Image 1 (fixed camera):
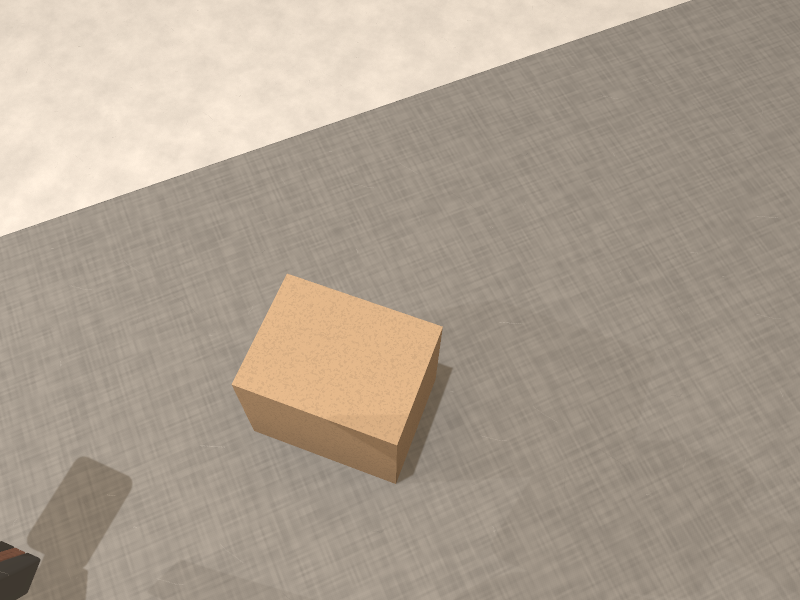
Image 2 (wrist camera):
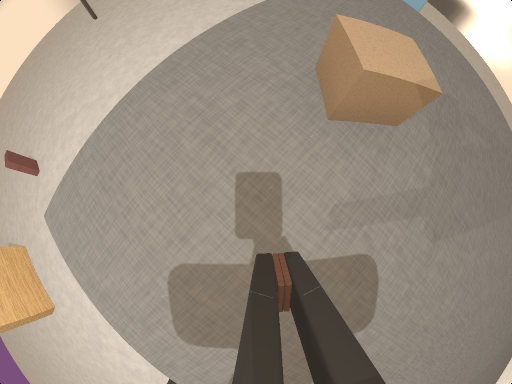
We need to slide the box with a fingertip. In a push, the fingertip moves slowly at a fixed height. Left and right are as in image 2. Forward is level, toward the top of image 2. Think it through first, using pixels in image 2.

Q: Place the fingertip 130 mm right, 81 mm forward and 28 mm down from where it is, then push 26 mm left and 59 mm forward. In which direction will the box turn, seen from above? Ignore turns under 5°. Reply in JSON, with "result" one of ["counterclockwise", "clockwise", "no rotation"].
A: Center of mass: (374, 75)
Path: (419, 142) to (382, 79)
Looking along the push, its line passes 25 mm right of the center of mass.
Pushing on the right turns it counterclockwise.
Answer: {"result": "counterclockwise"}
